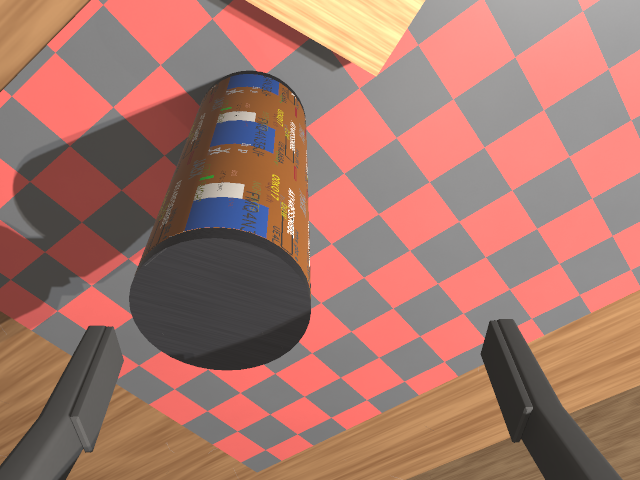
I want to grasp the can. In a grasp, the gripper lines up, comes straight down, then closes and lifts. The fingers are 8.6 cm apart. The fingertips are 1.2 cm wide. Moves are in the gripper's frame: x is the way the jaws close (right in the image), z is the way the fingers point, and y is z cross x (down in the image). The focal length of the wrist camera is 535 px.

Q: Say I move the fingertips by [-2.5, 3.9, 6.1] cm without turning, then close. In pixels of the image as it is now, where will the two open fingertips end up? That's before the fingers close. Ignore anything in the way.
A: [119, 294] and [352, 291]

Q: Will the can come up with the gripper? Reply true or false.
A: false
